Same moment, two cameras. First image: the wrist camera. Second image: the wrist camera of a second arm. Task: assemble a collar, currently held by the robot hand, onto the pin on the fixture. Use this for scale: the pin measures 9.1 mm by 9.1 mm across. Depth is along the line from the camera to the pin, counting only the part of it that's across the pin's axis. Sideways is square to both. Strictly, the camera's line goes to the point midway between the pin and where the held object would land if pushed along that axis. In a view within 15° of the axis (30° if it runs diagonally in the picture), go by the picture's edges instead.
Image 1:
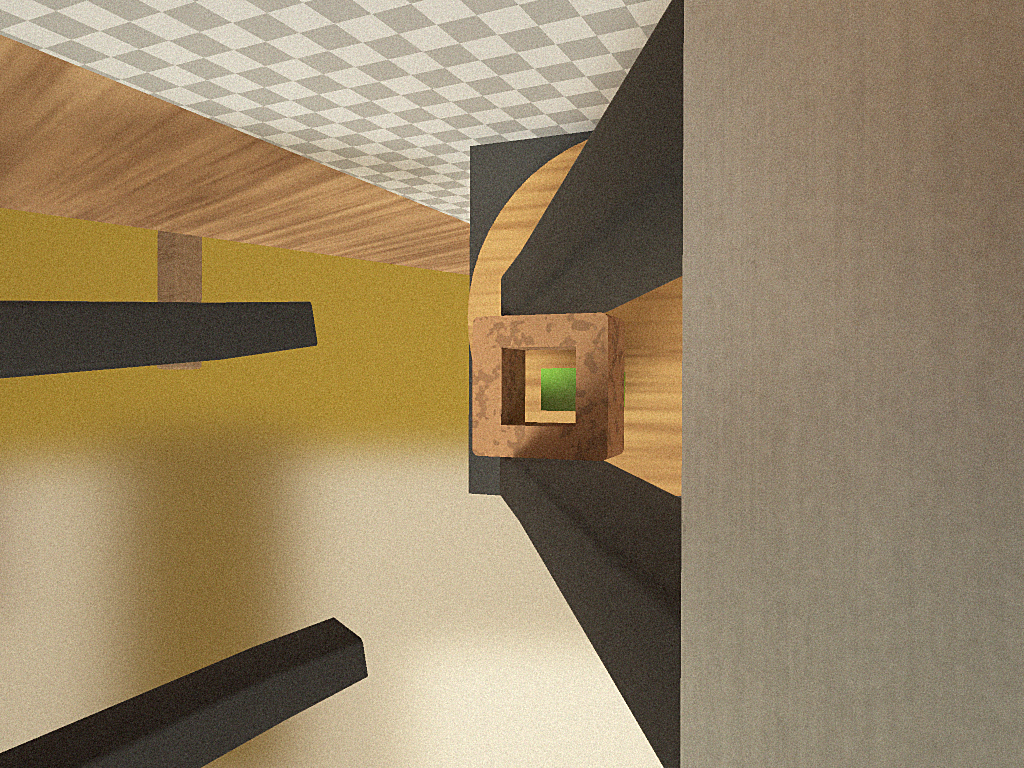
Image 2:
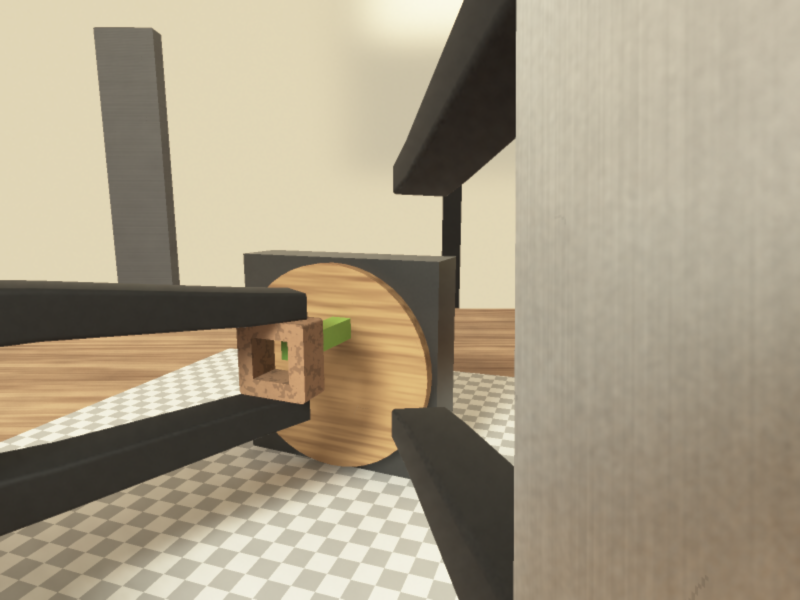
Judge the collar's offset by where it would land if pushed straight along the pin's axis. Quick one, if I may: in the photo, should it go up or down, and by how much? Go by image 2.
Up, 1 mm
